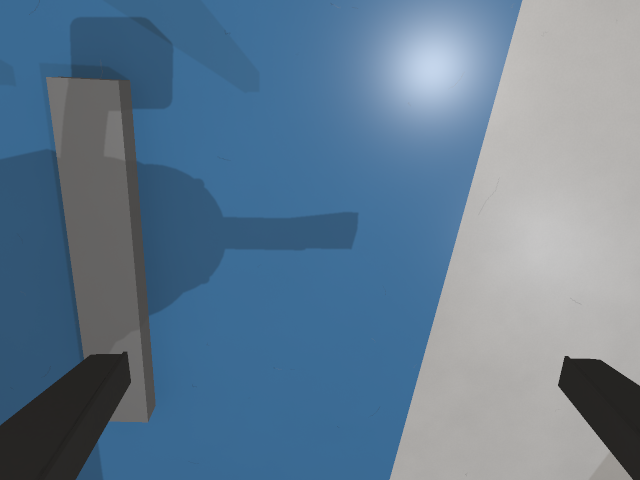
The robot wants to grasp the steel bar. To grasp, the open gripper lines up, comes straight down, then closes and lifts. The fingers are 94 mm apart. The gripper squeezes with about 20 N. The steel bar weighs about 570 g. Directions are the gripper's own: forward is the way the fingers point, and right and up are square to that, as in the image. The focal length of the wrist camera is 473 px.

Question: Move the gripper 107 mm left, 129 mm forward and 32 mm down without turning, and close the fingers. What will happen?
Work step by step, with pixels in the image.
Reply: Open fingertips: (7, 265) and (202, 268)
Their height above the table: 9 mm
Way in: clear.
The fingers overlap it by 5 mm from their tips.
Width at the pads: 29 mm
Once gripped, the pads press on it head-on.
Weight: about 570 g
Center of mass: (109, 266), 1 mm horizontally from the middle of where it's gripped
The pads can hold that.
Answer: It's held firmly, and lifts cleanly.

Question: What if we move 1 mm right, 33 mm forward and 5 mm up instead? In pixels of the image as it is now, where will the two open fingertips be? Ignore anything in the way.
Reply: (174, 280) and (509, 285)

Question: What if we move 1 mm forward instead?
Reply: (131, 363) and (557, 367)

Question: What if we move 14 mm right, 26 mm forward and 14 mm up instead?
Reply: (213, 259) and (572, 265)

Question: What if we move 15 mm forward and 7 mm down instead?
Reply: (154, 352) and (525, 356)
